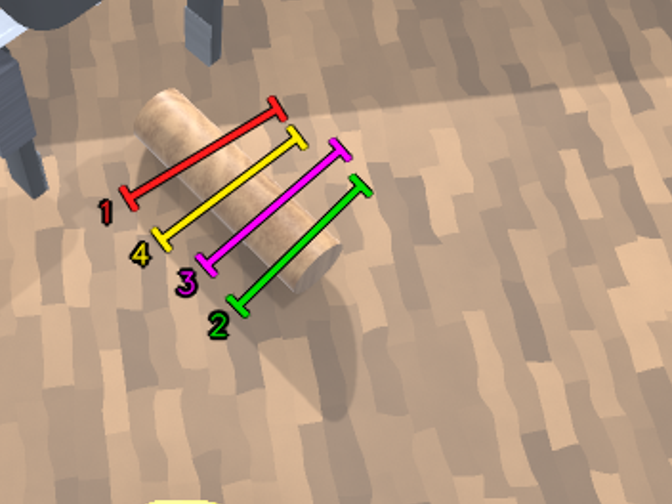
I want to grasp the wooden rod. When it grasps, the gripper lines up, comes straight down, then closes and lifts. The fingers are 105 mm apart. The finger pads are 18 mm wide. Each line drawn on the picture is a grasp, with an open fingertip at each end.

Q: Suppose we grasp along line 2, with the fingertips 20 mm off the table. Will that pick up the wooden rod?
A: Yes.
